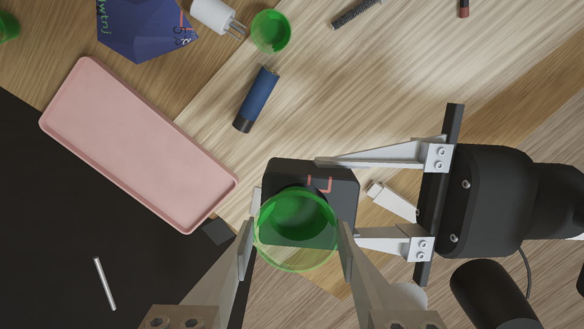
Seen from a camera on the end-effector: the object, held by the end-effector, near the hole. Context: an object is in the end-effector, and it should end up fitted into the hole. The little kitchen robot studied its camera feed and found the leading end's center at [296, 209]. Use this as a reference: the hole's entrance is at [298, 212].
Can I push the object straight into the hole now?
Yes. It's lined up and straight, so guide it straight in.
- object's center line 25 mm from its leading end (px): [296, 231]
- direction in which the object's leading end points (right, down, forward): [0.02, -0.24, 0.97]
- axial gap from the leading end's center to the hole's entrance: 0.02 cm
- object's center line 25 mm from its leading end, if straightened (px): [296, 231]
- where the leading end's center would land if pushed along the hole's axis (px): [296, 209]
